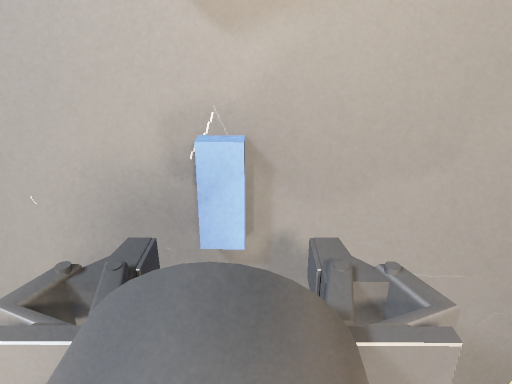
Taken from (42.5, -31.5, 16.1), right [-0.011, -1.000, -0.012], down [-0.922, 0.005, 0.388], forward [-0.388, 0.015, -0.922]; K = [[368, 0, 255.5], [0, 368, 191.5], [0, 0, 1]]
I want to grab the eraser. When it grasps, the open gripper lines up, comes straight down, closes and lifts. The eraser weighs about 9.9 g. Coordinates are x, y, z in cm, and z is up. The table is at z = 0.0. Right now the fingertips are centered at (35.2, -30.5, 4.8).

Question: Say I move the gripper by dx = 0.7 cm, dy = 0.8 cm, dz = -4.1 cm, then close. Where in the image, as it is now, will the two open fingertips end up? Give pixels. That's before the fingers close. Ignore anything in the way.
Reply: (163, 194) and (281, 194)

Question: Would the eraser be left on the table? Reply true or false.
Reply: false
